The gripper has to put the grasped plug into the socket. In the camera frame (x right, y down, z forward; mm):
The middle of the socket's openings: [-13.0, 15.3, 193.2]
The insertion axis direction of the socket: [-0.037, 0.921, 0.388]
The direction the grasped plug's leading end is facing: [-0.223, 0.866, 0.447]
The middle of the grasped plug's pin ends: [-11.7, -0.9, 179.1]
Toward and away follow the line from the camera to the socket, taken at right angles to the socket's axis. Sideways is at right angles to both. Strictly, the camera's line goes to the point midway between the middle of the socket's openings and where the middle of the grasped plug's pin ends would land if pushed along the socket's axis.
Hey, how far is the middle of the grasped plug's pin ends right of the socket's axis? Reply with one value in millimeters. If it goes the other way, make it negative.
0.2

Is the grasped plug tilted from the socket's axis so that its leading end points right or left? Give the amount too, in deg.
11 degrees left

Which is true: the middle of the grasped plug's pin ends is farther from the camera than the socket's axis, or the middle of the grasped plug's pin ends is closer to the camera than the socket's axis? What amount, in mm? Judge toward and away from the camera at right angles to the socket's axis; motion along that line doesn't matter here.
6.8 mm closer

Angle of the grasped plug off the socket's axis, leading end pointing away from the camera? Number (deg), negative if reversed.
5
